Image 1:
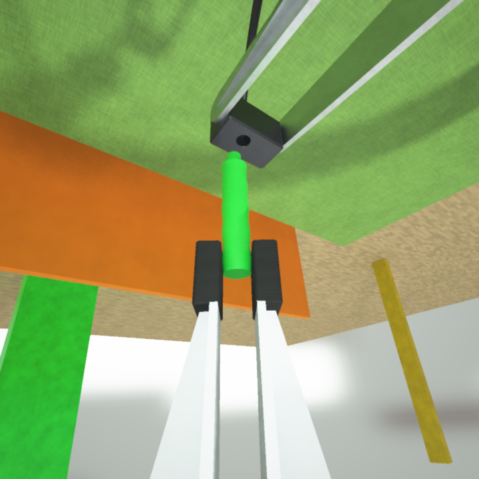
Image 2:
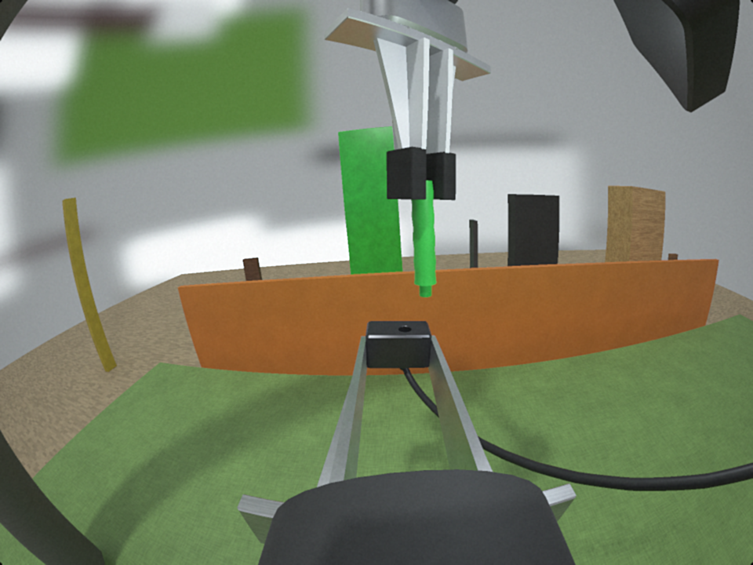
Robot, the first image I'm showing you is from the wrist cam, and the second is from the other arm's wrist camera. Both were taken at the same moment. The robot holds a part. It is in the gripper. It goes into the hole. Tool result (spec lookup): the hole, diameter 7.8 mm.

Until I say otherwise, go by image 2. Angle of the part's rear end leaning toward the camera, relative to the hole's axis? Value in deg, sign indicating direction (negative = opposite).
-3
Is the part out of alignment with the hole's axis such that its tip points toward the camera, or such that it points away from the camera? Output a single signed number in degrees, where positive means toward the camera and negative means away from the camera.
3
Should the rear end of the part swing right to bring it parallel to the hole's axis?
yes
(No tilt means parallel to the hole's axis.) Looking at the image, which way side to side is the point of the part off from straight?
Right
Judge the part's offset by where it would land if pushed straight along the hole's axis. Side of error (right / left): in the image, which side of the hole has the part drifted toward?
Right
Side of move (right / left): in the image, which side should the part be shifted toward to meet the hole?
Left
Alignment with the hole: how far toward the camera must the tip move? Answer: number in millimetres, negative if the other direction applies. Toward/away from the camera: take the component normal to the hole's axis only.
-4.4
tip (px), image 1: (233, 156)
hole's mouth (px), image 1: (243, 140)
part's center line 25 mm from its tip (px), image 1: (235, 199)
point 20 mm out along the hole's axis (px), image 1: (244, 167)
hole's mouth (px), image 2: (404, 329)
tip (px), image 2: (425, 295)
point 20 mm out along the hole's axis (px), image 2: (405, 296)
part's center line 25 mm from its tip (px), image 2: (424, 249)
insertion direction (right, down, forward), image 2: [0.01, 0.95, 0.30]
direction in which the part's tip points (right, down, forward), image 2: [0.06, 0.97, 0.25]
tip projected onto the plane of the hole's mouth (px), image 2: (423, 333)
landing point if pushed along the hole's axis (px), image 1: (233, 124)
